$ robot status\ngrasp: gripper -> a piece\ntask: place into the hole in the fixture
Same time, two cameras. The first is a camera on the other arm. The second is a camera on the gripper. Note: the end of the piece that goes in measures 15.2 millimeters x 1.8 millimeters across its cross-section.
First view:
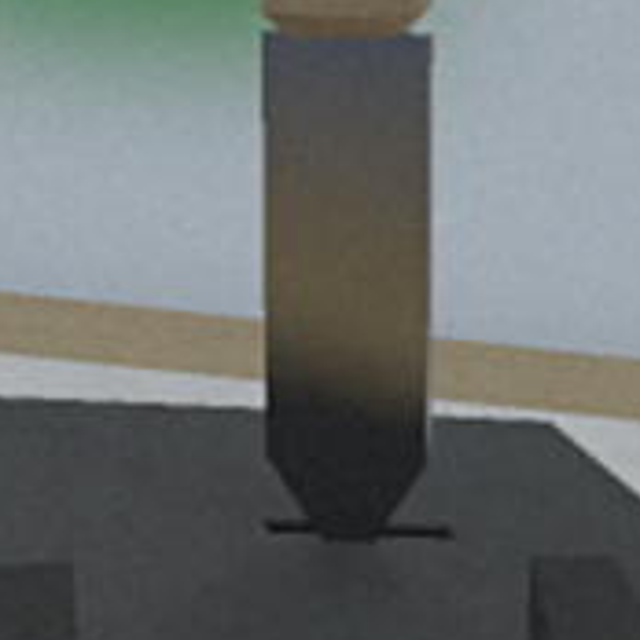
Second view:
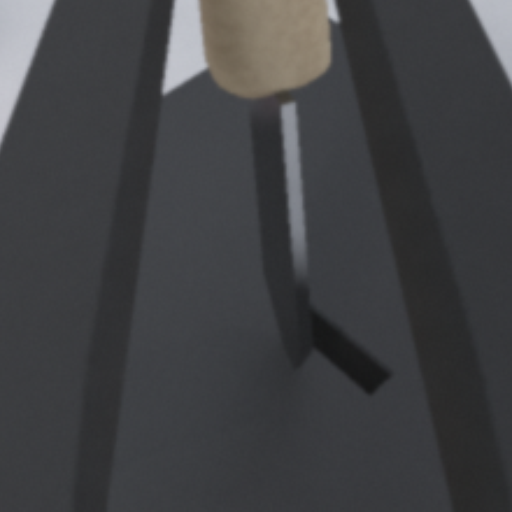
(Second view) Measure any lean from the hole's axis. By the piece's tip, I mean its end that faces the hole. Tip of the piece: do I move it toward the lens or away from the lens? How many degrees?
Away from the lens, 3°
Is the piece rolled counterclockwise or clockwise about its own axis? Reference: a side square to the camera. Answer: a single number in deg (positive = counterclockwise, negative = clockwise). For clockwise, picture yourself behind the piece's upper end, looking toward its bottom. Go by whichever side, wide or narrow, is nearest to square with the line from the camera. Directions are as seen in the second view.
16
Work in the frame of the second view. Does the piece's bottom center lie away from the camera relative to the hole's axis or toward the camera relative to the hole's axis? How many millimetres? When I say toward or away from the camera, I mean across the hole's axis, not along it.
2.6 mm toward
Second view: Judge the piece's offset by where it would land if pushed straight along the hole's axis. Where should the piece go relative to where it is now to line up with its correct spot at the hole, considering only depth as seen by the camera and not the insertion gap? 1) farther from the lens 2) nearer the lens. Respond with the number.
1
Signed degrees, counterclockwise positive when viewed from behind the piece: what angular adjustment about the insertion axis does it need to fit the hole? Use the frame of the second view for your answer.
+25
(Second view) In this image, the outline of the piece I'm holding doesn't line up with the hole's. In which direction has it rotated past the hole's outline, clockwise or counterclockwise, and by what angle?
Clockwise, 25°.
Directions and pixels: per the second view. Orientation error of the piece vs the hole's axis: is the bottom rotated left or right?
right
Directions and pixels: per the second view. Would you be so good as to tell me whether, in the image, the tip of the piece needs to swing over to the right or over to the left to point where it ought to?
It needs to swing 4° over to the left.
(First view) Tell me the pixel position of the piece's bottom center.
(348, 541)
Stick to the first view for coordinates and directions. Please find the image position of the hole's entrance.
(360, 528)
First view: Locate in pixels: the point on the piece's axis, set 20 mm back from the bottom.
(347, 330)
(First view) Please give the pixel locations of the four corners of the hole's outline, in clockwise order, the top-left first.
(264, 519), (445, 526), (456, 538), (272, 531)
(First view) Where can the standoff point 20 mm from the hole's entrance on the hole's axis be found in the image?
(379, 322)
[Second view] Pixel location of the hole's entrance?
(333, 342)
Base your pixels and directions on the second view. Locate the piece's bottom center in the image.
(291, 355)
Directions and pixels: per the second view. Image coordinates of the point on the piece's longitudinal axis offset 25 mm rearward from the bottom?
(279, 209)
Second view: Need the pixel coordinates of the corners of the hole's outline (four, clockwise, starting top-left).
(277, 313), (299, 296), (391, 373), (369, 392)
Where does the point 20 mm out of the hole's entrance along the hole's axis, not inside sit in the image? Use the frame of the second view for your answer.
(336, 234)
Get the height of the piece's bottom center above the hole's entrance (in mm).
0.4
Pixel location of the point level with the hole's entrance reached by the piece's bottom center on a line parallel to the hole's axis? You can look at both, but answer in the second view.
(291, 357)
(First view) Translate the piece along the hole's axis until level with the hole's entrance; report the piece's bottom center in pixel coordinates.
(347, 544)
